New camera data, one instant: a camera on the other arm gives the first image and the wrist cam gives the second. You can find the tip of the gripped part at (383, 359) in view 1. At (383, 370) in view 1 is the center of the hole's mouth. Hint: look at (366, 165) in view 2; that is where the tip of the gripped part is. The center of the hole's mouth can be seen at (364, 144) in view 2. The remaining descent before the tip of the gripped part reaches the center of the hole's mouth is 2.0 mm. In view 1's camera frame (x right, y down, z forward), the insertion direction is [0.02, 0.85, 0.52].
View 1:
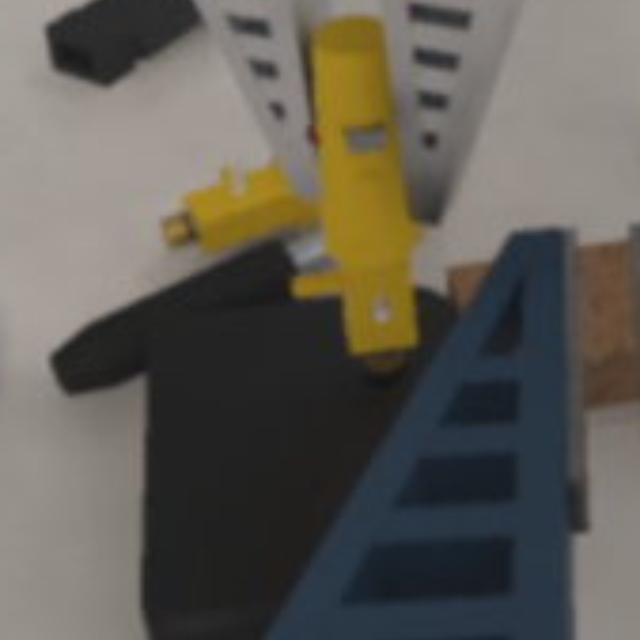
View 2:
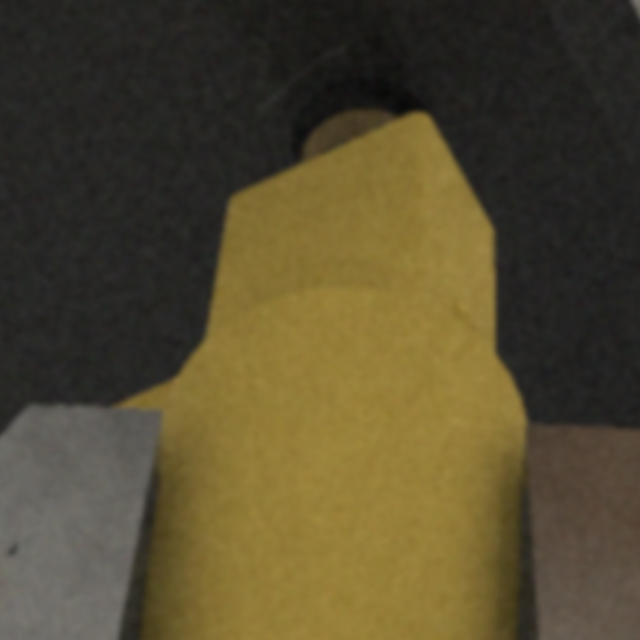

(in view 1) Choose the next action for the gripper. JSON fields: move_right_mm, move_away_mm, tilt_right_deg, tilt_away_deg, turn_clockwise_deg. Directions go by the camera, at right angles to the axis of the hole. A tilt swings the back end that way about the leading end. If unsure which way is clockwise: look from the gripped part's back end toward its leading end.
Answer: {"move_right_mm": -0.1, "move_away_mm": 0.1, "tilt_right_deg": 0, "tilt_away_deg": 0, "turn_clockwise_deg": 0}
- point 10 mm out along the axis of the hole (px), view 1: (378, 315)
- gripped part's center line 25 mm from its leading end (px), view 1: (369, 216)
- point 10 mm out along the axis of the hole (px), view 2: (356, 258)
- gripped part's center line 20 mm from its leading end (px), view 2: (346, 421)
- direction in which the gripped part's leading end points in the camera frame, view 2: [-0.07, -0.34, 0.94]
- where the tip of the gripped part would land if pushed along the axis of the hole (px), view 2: (367, 144)
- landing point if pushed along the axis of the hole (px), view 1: (384, 370)
